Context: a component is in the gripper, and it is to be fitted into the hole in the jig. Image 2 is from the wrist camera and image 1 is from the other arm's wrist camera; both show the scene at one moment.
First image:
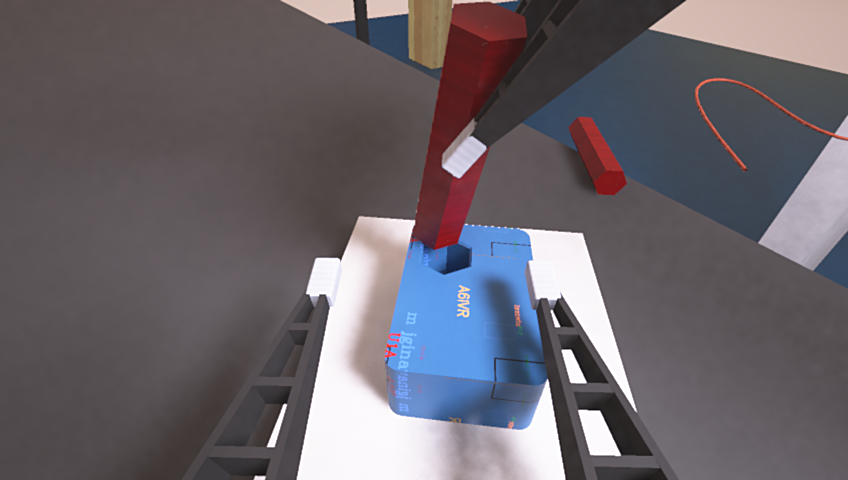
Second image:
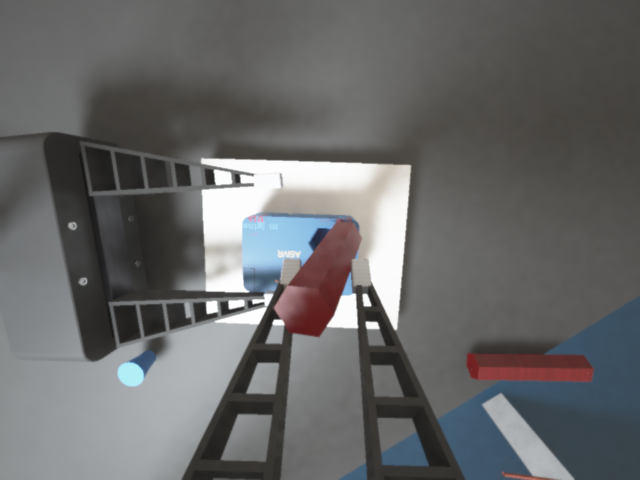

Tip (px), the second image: (344, 237)
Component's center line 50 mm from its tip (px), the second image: (328, 267)

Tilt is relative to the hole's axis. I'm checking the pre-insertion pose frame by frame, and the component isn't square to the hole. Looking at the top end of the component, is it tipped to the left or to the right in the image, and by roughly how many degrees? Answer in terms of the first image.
To the right, about 7.7°

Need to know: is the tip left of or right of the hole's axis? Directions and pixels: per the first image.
Left

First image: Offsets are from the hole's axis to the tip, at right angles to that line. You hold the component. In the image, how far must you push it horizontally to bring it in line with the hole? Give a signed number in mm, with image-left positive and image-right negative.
-4.7 mm
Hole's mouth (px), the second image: (326, 243)

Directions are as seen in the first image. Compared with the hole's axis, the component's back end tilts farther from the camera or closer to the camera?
Closer

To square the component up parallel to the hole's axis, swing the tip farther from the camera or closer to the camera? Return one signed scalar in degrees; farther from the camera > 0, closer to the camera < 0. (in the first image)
-13.0
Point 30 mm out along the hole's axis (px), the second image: (326, 253)

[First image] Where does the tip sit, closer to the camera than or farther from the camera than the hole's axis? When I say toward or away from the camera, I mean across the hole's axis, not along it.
Farther

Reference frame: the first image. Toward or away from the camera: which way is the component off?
Away from the camera
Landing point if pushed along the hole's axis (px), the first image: (436, 235)
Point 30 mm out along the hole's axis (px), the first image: (449, 195)
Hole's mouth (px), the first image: (446, 254)
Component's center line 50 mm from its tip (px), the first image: (458, 141)
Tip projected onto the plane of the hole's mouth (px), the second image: (344, 236)
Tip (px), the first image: (436, 229)

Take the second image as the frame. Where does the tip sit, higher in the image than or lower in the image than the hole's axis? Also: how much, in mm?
Higher, 4.9 mm
